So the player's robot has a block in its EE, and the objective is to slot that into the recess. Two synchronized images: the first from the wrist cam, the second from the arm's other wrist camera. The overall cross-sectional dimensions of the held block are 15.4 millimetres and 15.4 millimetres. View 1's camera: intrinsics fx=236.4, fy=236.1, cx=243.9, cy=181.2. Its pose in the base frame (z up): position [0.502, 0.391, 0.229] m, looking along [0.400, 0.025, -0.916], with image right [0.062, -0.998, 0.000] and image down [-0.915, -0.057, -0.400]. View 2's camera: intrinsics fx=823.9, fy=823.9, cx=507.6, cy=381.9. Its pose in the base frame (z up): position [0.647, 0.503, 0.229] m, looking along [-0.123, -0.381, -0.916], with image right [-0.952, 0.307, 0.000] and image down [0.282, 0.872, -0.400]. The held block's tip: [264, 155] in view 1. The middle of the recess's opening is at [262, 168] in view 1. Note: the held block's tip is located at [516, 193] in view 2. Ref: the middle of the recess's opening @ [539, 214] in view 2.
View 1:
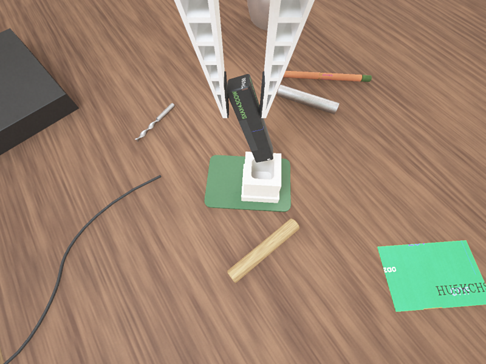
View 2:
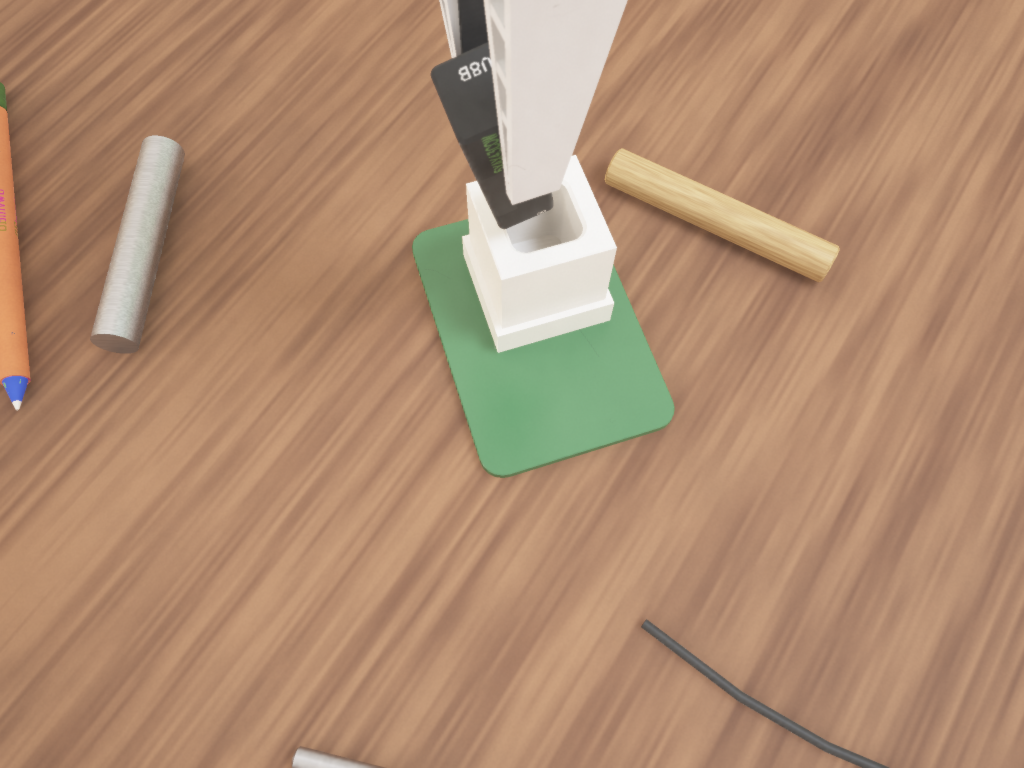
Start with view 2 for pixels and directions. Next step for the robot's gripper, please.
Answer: Swing the block's tail end 4.5 degrees to the right and 21.8 degrees further from the camera, pivoting on its leading end. Twist it 3.5 degrees clockwise, as seen from its tail end. Move the block 6.3 mm to the right and 2.0 mm further from the camera. Then slide it straight in.
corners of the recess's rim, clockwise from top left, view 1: [252, 157], [274, 158], [274, 179], [251, 177]
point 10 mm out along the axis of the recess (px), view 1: [263, 162]
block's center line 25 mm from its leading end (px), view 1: [256, 133]
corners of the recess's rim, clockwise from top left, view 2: [493, 194], [562, 176], [587, 234], [516, 254]
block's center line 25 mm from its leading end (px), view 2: [507, 164]
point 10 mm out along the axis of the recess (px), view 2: [541, 191]
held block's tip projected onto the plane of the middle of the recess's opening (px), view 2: [516, 219]
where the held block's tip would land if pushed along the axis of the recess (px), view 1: [263, 161]
